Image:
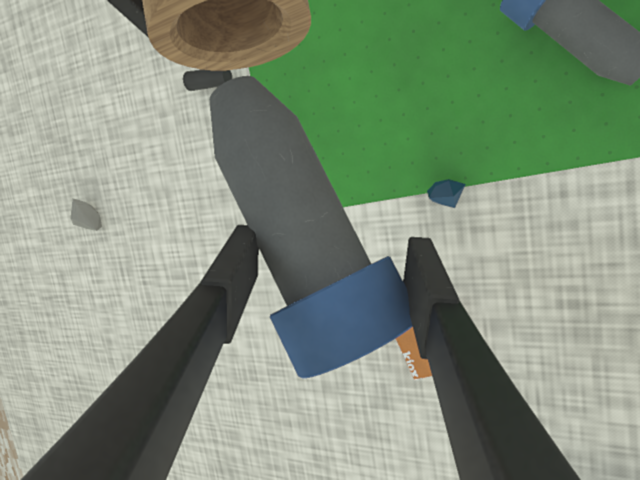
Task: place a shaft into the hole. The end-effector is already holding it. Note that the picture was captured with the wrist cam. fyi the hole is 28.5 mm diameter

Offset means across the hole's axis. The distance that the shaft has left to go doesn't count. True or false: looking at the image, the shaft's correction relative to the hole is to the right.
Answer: True
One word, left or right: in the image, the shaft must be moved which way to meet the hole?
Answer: right
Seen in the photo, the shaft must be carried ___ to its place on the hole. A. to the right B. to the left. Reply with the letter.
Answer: A
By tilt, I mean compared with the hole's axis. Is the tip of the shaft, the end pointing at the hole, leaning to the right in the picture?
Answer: No
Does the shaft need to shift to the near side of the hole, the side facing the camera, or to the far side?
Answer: far
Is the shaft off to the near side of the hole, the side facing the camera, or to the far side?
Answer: near
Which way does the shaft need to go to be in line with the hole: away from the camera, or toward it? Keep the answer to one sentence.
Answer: It needs to go away from the camera.
